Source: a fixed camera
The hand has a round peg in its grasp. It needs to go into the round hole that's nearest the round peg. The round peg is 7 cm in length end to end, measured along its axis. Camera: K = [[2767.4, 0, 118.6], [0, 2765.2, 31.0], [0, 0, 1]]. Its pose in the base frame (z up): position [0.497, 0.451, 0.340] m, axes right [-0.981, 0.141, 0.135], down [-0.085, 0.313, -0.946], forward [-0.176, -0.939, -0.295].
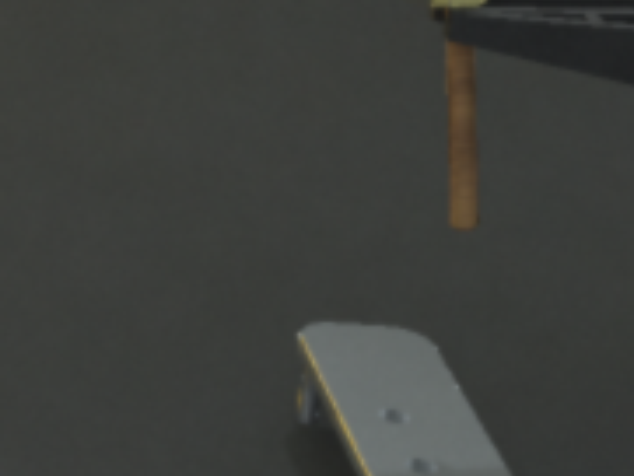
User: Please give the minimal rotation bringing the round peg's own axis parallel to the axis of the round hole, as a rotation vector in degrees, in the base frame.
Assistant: [-10, -9, 0]
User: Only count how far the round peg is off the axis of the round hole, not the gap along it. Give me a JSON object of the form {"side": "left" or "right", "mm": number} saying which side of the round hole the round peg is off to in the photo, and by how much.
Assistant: {"side": "right", "mm": 7}
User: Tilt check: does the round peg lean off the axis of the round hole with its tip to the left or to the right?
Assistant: Right
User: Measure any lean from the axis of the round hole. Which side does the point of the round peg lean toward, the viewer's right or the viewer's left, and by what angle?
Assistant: The viewer's right, 11.5°
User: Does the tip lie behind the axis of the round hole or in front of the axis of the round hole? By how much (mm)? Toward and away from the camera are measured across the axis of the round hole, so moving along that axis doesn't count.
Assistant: Behind, 3 mm
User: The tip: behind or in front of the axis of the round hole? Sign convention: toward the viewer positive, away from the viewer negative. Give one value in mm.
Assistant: -3
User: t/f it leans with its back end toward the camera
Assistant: false
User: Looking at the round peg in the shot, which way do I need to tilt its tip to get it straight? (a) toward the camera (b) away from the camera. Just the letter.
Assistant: b
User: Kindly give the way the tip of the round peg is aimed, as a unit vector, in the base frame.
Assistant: [-0.15, 0.17, -0.97]
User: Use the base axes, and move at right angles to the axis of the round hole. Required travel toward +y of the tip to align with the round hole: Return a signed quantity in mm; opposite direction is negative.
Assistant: 0
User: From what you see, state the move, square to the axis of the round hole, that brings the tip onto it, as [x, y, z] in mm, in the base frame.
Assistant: [7.8, 0.2, 0.0]
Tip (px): (465, 228)
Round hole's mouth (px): (394, 416)
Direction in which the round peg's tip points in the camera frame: [0.04, 0.99, 0.16]
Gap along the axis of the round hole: 43 mm
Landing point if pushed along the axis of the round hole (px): (429, 418)
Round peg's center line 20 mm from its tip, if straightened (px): (482, 137)
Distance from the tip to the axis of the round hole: 8 mm
